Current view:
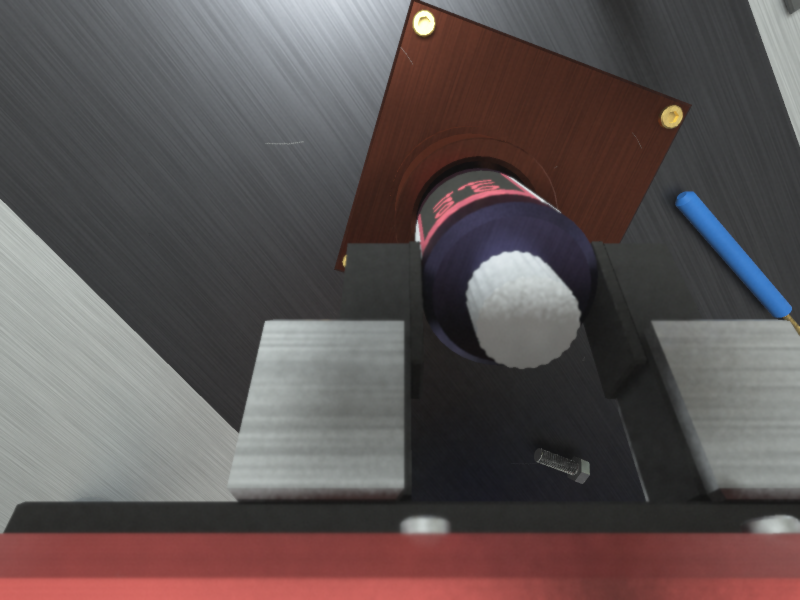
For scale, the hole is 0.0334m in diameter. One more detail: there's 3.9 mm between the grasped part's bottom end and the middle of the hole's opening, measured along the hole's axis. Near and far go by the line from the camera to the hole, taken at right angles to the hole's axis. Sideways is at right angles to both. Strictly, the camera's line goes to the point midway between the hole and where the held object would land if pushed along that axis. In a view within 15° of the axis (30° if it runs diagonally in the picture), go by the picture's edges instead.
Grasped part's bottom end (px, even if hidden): [474, 228]
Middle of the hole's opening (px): [476, 223]
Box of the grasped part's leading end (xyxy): [422, 175, 526, 277]
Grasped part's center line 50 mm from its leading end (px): [517, 304]
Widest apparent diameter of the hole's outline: 123 px
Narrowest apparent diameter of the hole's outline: 115 px
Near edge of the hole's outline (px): [444, 172]
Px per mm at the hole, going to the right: 3.7
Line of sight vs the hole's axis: 16 degrees
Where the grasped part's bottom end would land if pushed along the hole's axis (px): [472, 225]
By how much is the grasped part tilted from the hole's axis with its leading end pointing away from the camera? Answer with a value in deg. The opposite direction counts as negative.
-1
